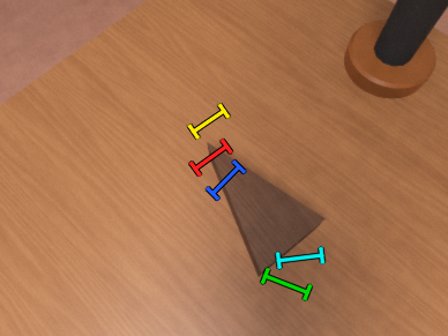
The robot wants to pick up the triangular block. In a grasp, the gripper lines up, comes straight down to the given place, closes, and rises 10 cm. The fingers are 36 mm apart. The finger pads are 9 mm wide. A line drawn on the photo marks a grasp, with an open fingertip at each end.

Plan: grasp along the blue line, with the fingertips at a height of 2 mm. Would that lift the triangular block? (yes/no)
yes
